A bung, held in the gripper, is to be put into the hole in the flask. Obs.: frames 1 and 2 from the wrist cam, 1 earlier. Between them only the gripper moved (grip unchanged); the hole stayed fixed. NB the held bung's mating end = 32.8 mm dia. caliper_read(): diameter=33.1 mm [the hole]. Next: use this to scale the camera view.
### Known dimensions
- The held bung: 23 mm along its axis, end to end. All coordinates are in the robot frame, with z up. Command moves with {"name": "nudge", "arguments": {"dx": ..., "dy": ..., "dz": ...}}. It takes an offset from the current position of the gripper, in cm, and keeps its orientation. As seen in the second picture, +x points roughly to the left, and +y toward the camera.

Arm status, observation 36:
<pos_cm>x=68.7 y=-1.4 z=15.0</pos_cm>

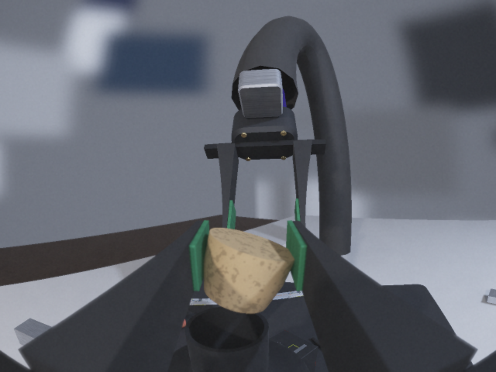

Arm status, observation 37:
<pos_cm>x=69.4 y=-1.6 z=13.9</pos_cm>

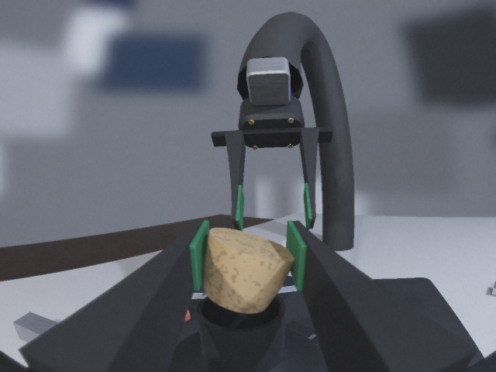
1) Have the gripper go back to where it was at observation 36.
{"name": "nudge", "arguments": {"dx": -0.7, "dy": 0.2, "dz": 1.1}}
